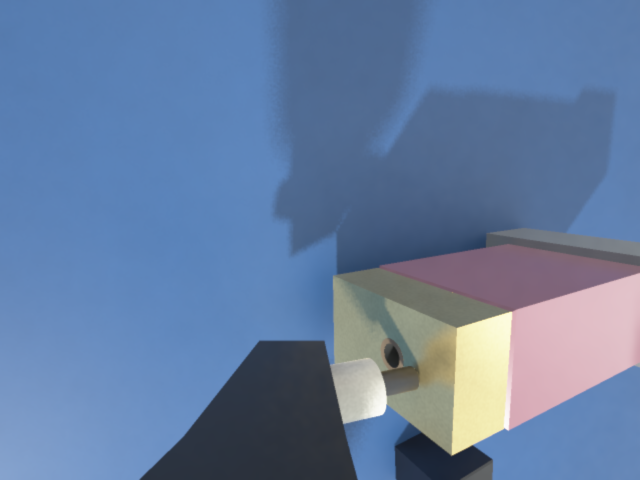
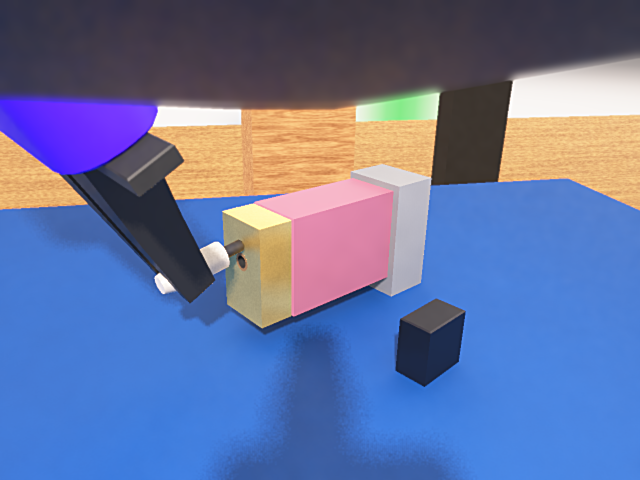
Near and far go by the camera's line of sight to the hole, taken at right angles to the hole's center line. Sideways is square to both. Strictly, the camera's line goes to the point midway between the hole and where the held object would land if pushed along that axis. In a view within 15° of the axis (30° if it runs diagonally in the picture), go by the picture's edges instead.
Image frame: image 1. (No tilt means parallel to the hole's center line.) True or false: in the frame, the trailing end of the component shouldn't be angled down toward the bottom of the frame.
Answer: False
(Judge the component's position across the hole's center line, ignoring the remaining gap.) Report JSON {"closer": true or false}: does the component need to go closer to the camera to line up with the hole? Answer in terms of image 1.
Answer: {"closer": false}
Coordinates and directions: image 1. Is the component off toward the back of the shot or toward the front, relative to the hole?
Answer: Toward the front
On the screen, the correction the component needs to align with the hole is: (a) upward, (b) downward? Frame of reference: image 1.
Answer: (a) upward
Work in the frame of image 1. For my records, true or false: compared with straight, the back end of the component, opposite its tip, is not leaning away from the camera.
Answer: False
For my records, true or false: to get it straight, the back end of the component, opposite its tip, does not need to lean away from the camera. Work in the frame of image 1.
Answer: True
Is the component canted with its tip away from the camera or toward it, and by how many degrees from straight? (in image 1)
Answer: Tip toward the camera, 8°
